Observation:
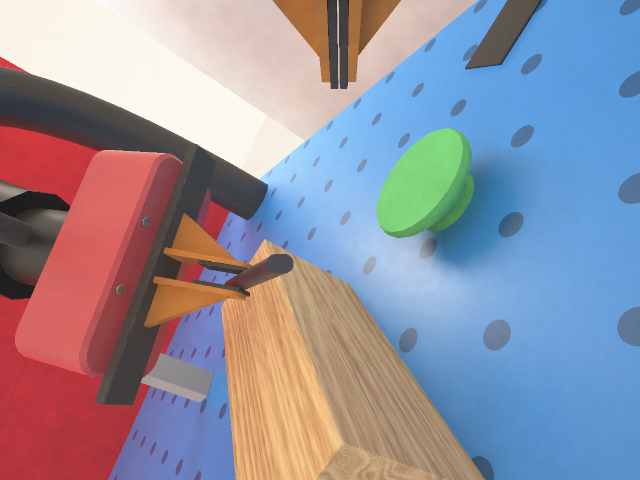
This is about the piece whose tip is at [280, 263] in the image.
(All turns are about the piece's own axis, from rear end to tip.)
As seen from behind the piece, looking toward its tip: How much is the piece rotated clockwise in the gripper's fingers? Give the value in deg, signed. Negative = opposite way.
19

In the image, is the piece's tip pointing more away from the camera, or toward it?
toward
